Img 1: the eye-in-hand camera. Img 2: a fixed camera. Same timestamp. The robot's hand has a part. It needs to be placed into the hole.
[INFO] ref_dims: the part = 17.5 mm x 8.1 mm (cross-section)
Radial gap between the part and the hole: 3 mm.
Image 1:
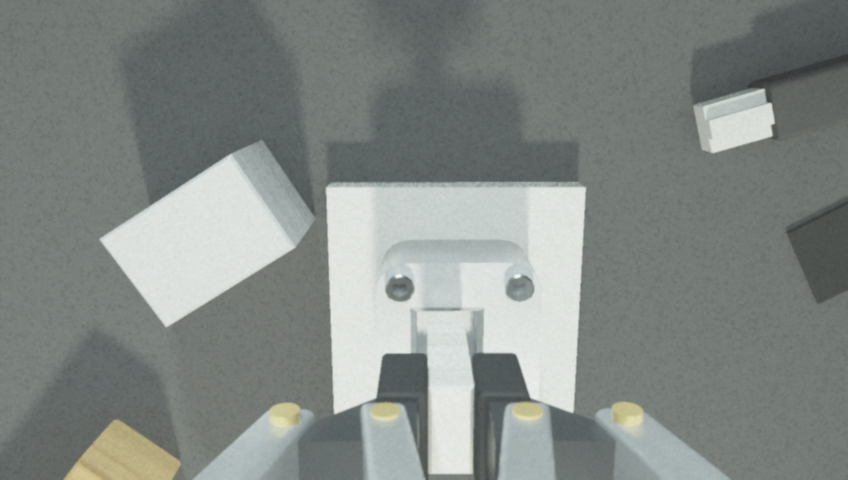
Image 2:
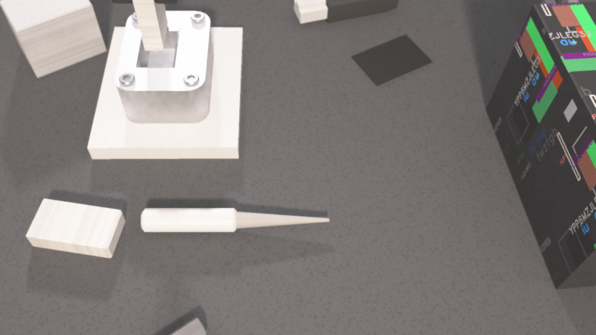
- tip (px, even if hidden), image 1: (445, 356)
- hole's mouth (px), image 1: (446, 361)
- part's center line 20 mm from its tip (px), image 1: (448, 398)
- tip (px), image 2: (156, 37)
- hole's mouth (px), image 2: (158, 46)
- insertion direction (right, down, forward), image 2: [-0.03, 0.58, 0.82]
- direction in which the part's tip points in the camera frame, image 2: [-0.03, 0.58, 0.82]
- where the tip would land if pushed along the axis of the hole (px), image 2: (158, 42)
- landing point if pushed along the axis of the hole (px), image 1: (444, 351)
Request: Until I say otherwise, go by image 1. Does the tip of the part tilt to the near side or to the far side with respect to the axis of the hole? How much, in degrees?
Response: 0°
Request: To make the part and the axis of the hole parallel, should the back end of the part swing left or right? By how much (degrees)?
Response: 0°
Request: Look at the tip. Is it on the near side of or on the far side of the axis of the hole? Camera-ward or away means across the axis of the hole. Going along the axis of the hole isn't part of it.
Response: near side
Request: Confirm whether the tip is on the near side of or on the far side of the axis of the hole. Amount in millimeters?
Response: near side, 2.5 mm
